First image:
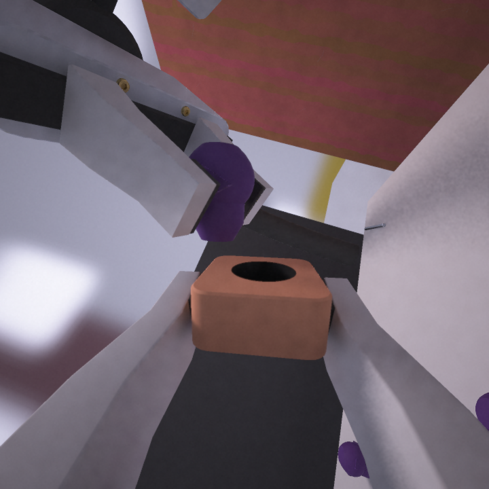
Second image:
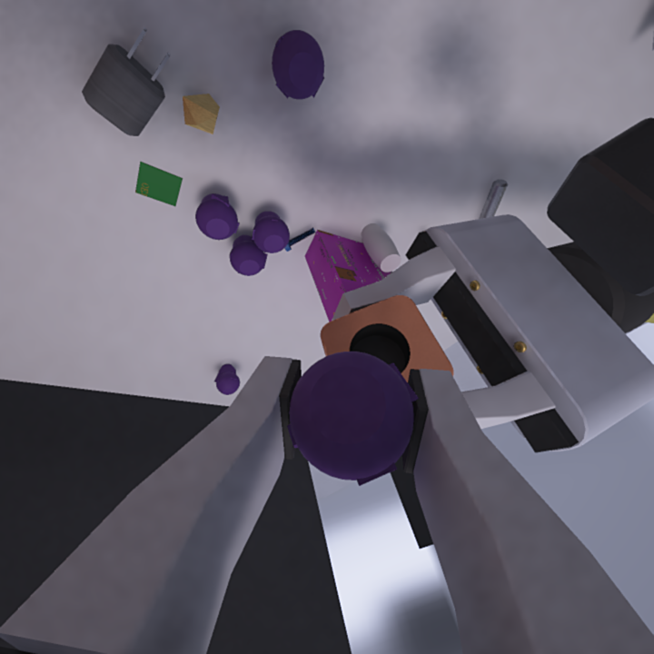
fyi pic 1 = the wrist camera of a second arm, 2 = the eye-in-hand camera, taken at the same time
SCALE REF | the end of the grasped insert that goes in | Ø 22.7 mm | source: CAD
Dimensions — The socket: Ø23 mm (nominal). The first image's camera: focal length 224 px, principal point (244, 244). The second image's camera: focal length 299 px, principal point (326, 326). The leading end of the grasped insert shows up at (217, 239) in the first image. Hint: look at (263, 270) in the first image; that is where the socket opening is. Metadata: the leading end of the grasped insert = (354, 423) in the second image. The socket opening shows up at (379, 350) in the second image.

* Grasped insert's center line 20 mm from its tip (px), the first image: (218, 193)
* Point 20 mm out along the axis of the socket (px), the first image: (265, 213)
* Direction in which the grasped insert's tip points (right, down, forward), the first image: [-0.05, 0.99, 0.16]
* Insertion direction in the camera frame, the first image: [-0.02, 0.98, 0.20]
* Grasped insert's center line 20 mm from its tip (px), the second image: (351, 415)
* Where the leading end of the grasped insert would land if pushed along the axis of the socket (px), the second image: (354, 425)
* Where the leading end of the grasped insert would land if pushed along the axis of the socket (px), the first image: (217, 254)
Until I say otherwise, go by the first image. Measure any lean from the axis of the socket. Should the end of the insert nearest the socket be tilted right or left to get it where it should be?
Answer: right
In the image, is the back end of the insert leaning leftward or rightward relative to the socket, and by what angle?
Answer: Rightward, 2°
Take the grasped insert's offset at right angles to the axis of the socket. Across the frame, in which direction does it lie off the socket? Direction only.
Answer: left
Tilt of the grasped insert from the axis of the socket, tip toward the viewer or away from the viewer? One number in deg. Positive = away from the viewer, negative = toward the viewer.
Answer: -2
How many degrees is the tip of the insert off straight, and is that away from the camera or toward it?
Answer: 2°, toward the camera
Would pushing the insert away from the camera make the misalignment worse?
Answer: Yes
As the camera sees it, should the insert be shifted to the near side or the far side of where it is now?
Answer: the near side
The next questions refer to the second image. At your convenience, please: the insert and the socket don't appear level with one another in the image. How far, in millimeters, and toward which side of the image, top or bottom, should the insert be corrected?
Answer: Toward the top, 27 mm
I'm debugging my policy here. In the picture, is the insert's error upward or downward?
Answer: Downward
